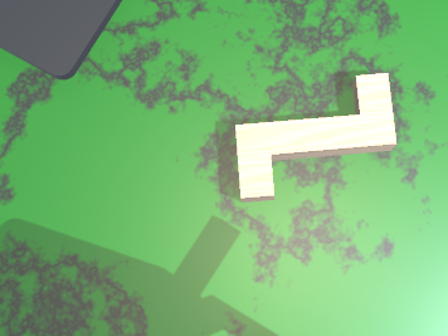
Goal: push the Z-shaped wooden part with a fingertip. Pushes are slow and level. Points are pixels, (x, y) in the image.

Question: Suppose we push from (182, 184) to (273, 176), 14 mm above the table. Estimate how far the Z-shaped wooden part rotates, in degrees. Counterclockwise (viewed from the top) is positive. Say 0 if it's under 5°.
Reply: 10
